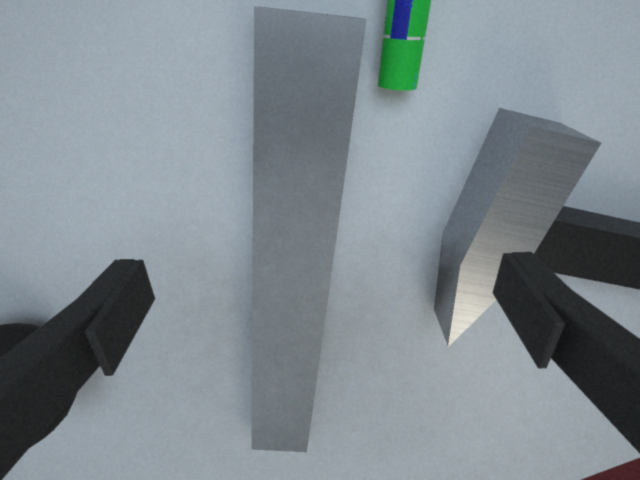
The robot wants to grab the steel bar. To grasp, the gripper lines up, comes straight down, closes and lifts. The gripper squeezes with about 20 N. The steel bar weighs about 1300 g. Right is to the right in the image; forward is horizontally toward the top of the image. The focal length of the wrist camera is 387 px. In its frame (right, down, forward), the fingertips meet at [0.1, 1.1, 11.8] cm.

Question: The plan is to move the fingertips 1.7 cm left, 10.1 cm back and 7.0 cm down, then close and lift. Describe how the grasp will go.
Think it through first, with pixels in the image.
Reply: Open fingertips: [204, 343] and [382, 340]
Their height above the table: 1.0 cm
Way in: clear.
The fingers overlap it by 0.5 cm from their tips.
Width at the pads: 4.1 cm
Once gripped, the pads press on it about 5° from head-on.
Weight: about 1300 g
Center of mass: [290, 297], 3.2 cm horizontally from the middle of where it's gripped
That's more twist than the pads can resist.
Answer: It swings in the fingers, since they grip too far from its center of mass.
